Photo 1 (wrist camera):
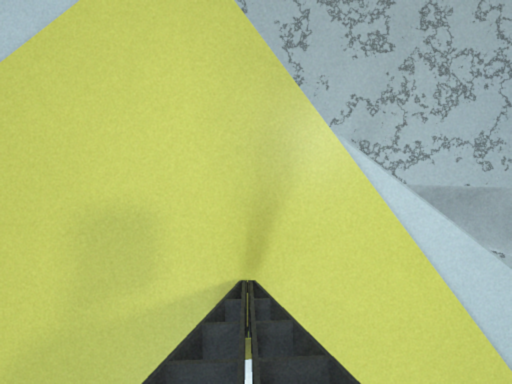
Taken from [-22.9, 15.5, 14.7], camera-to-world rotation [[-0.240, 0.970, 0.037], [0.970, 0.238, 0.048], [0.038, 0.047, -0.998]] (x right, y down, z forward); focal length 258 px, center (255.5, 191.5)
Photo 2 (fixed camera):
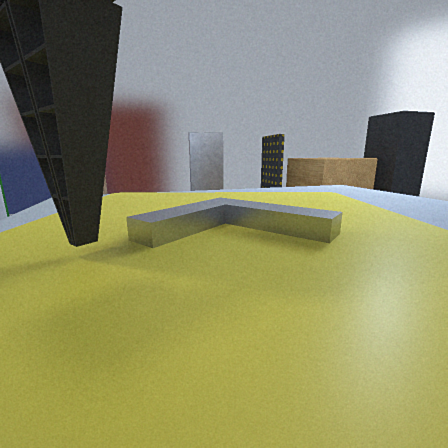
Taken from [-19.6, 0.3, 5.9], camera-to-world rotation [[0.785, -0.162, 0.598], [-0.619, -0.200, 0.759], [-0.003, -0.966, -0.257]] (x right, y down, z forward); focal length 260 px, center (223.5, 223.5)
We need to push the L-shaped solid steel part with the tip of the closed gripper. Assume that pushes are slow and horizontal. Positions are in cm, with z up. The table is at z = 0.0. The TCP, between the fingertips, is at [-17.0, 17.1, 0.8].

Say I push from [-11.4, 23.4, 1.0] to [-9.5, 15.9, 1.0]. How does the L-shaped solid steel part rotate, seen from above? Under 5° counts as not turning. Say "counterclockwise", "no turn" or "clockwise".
counterclockwise
